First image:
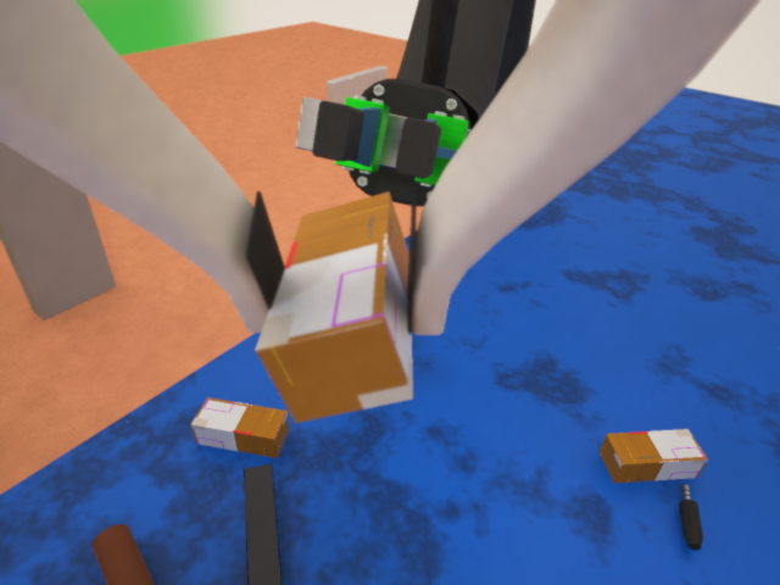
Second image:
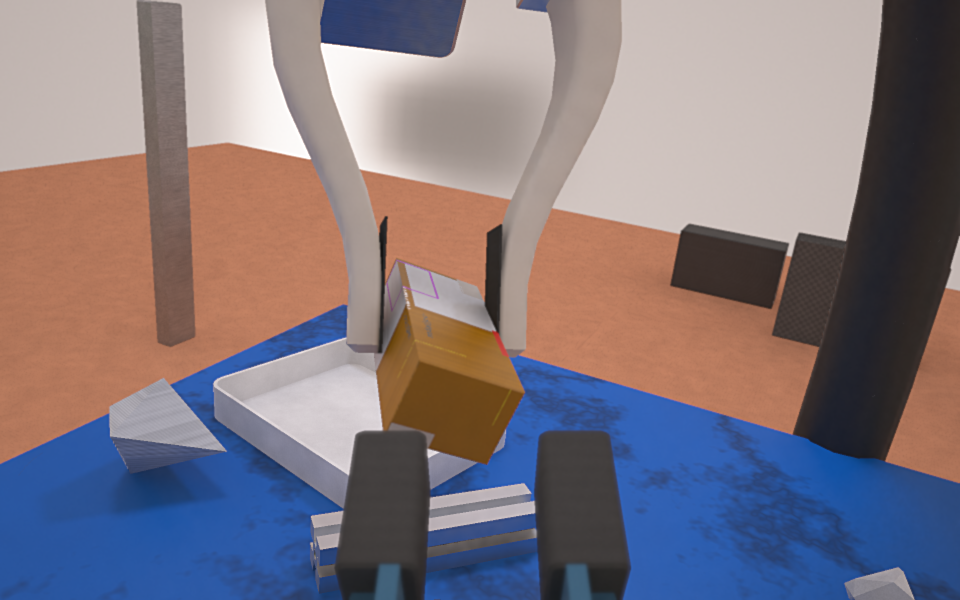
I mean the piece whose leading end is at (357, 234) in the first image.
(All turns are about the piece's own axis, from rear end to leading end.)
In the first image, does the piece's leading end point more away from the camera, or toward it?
Away

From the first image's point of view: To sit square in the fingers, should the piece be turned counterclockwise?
No
